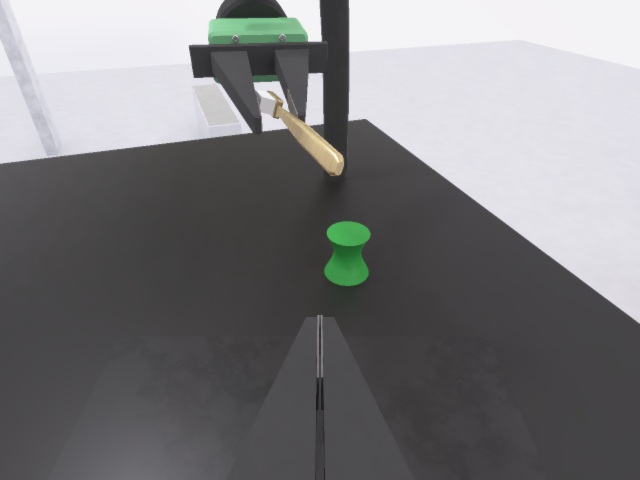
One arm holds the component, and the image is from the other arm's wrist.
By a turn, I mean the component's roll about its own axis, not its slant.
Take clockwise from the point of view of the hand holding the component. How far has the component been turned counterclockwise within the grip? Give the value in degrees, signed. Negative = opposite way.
19
